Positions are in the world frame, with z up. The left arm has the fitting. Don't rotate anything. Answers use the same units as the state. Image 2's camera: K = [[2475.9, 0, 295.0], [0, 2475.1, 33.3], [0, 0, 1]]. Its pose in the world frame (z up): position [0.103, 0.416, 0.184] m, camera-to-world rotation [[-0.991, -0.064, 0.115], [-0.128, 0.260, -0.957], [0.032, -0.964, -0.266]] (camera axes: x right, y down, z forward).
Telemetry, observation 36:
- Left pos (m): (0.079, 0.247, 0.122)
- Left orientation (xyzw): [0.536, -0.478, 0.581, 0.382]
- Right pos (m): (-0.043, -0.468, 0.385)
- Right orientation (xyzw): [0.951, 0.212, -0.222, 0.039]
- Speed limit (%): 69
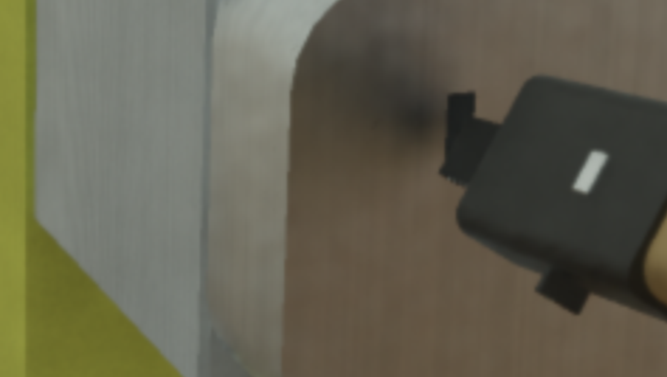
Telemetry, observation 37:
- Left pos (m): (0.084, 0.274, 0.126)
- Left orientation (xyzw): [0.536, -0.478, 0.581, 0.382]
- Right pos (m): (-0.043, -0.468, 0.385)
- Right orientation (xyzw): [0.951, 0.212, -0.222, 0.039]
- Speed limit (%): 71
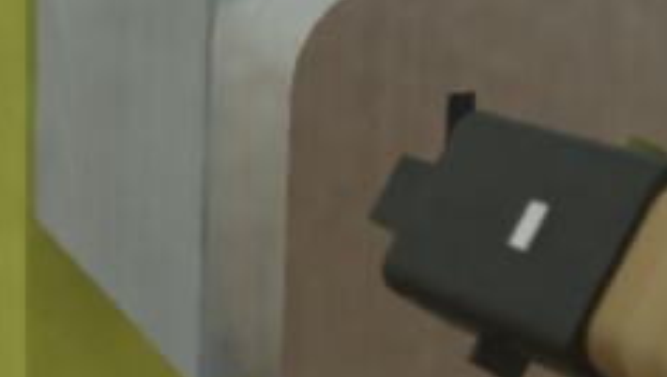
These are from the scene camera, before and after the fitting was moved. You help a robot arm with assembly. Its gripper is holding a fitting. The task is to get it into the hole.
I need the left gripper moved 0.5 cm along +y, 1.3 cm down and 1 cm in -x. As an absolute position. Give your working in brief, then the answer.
Now at (0.084, 0.274, 0.126)
Move by (-0.010, 0.005, -0.013)
x: 0.084 - 0.010 = 0.074
y: 0.274 + 0.005 = 0.279
z: 0.126 - 0.013 = 0.113
=> (0.074, 0.279, 0.113)
